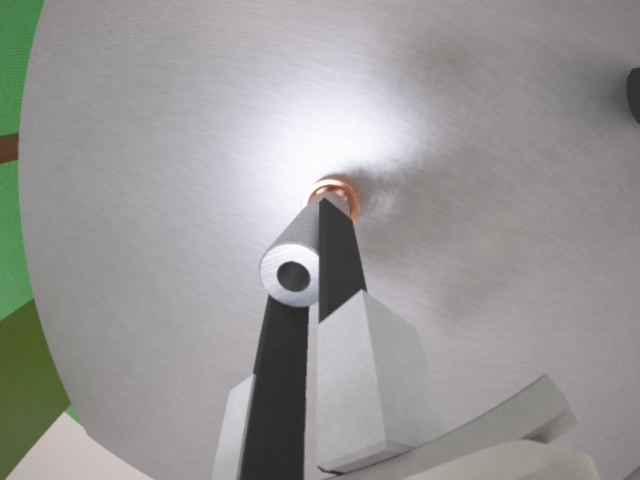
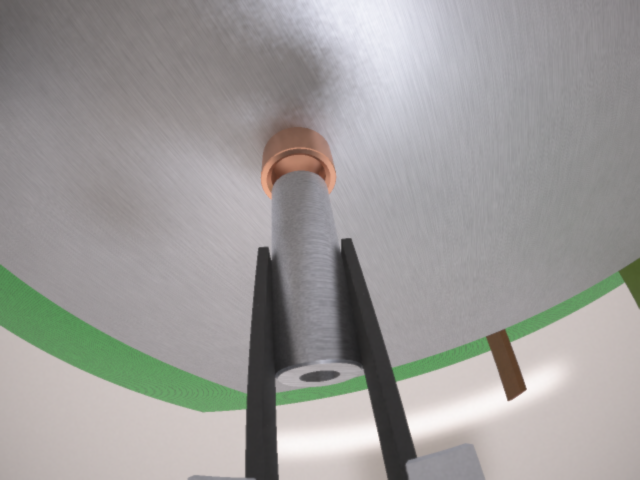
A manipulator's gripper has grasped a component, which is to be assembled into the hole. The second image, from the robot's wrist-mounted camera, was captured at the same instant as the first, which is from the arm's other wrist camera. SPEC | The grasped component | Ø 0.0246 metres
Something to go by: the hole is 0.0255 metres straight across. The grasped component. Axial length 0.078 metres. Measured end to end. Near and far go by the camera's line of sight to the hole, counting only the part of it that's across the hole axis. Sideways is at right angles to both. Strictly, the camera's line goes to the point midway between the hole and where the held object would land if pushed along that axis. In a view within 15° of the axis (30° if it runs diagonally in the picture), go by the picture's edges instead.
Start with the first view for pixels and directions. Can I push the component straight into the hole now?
Yes. It's lined up and straight, so slide it straight in.

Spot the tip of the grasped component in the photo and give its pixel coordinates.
(328, 212)

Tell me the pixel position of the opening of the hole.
(330, 208)

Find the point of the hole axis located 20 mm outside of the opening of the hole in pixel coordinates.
(325, 217)

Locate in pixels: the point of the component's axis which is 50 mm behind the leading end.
(310, 245)

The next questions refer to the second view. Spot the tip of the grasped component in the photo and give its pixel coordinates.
(299, 193)

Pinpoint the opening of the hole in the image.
(298, 180)

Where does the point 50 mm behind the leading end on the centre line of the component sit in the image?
(310, 292)

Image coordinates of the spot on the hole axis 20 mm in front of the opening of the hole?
(301, 209)

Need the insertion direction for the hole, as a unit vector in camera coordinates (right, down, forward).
[-0.10, -0.74, 0.66]

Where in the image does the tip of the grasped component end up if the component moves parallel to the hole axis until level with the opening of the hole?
(298, 180)

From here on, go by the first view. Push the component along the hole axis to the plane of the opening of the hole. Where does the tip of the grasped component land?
(330, 208)

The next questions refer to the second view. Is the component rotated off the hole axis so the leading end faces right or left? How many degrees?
Left, 0.6°
